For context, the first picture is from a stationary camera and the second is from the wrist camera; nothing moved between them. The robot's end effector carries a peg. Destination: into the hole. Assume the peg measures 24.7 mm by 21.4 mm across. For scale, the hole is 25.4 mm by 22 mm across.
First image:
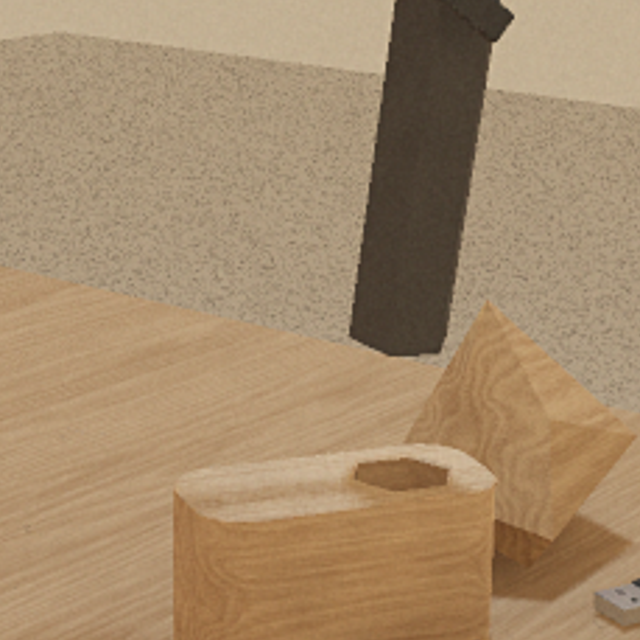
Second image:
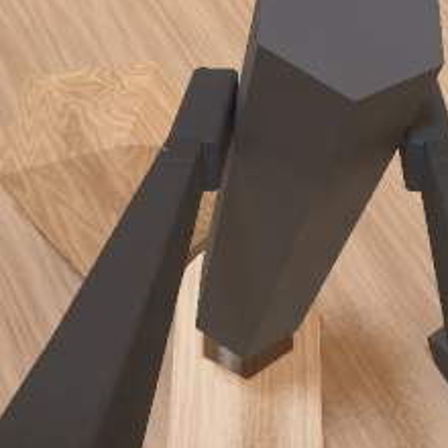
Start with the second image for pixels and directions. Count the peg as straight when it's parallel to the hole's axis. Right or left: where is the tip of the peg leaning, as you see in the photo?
left
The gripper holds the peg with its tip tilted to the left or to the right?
The tip is tilted to the left.
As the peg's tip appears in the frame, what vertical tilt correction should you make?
Tip tilted up
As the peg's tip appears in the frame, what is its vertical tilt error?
Tip tilted down
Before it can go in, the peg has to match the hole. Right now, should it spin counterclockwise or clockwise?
counterclockwise
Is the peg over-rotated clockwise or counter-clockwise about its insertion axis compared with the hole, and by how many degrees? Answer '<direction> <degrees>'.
clockwise 3
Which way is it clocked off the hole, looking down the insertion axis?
Clockwise
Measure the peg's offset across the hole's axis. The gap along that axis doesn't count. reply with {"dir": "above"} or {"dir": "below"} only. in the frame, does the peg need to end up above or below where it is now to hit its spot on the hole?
{"dir": "above"}
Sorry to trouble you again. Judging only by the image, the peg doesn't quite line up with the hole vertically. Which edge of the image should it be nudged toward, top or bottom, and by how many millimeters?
Top, 2.6 mm
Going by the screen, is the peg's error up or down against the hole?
The error is down on the screen.
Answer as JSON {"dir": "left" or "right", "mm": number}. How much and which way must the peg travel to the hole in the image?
{"dir": "left", "mm": 2.3}
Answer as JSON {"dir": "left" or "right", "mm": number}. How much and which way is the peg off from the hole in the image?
{"dir": "right", "mm": 2.3}
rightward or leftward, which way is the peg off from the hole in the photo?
rightward
